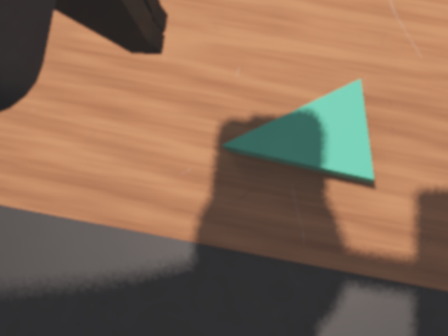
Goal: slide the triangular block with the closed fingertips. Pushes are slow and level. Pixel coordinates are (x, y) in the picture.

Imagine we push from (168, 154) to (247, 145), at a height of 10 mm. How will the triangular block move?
It slides along with almost no turn.
